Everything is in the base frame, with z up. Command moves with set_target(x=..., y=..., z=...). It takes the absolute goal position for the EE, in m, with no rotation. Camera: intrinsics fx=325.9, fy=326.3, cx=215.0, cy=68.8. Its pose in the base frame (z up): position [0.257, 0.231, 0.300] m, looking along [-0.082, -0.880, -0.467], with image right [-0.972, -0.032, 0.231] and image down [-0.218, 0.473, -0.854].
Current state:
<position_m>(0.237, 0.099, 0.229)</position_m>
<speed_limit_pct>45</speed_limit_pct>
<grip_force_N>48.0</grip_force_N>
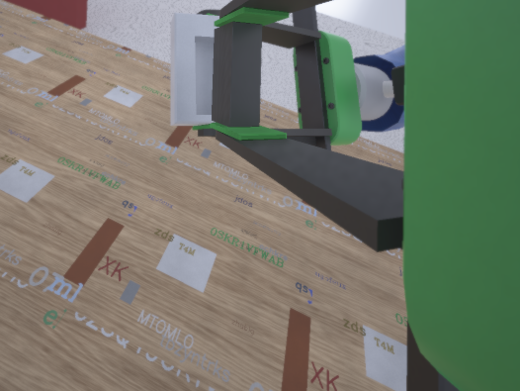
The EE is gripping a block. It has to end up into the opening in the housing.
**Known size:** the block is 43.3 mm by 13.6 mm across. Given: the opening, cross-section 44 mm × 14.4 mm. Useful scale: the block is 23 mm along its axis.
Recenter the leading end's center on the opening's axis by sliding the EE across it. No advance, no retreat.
set_target(x=0.241, y=0.096, z=0.233)
